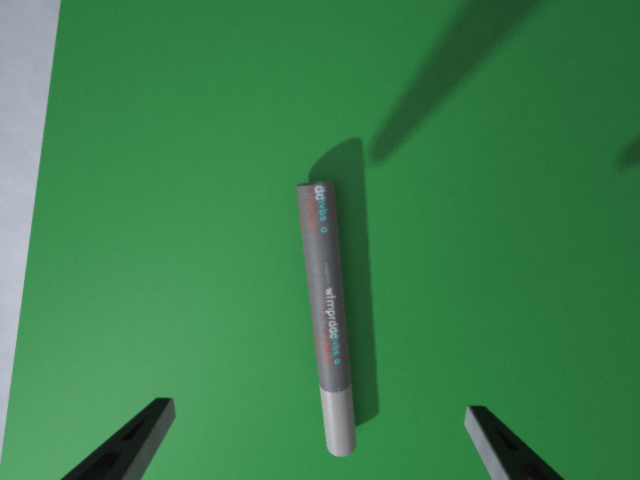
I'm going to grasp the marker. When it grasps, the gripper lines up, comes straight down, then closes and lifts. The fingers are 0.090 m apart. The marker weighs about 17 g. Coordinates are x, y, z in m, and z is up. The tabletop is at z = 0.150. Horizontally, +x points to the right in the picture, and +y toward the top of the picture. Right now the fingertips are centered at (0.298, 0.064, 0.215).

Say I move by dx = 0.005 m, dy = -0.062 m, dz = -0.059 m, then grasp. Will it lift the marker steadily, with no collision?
Yes

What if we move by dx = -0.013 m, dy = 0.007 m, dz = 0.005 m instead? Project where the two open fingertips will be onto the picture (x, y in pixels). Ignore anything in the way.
(118, 399) and (429, 407)

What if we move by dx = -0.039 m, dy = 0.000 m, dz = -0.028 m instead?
(110, 351) and (336, 356)

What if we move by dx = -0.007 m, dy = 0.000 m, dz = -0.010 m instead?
(168, 384) and (432, 391)

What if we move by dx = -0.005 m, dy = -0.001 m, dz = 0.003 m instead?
(154, 418) and (452, 426)

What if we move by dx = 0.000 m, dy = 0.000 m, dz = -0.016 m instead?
(194, 373) and (447, 379)
